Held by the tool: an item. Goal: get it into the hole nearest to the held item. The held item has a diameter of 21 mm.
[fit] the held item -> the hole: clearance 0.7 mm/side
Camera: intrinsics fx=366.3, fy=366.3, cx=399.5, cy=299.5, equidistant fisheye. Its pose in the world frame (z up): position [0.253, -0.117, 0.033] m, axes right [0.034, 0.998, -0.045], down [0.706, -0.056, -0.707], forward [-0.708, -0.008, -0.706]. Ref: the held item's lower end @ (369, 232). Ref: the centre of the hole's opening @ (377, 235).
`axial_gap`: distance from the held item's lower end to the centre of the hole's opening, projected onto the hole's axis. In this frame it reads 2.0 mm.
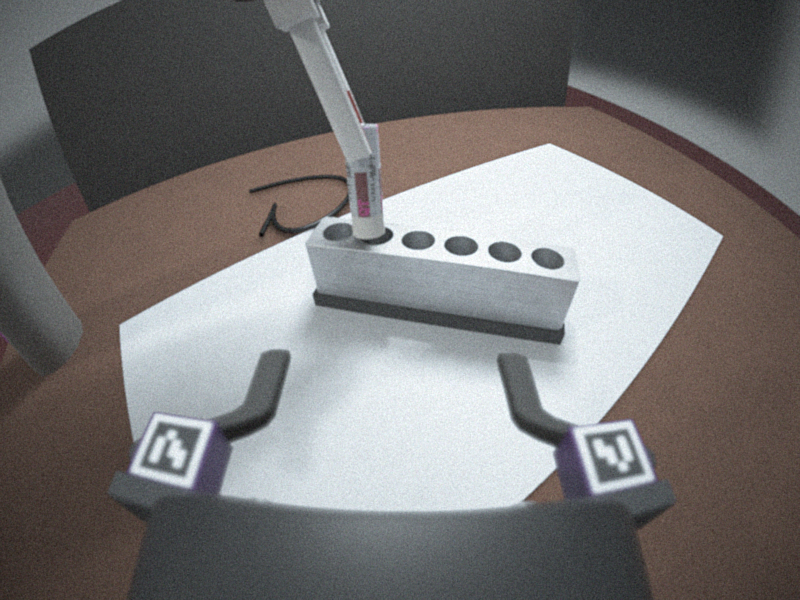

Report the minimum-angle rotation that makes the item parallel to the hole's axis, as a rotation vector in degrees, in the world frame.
[0, 11, 0]
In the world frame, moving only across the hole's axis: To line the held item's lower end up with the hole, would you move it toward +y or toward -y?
+y
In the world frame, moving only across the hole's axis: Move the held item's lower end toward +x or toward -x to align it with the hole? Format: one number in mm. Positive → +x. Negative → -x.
+0.7
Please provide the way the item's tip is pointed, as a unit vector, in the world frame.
[0.19, 0.00, -0.98]
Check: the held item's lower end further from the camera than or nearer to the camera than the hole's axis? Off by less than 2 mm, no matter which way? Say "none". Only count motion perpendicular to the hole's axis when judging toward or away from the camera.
none
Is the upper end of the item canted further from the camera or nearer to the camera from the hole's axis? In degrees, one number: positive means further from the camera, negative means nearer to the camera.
+11
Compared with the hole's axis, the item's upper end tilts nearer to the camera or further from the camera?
further
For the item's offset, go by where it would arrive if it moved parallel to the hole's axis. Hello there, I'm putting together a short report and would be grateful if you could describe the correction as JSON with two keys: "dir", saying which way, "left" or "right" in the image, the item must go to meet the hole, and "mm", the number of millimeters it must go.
{"dir": "right", "mm": 5.0}
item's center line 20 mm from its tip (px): (366, 204)
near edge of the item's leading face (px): (369, 239)
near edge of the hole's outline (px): (378, 245)
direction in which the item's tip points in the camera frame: [0.05, 0.83, 0.56]
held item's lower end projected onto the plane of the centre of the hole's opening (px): (369, 235)
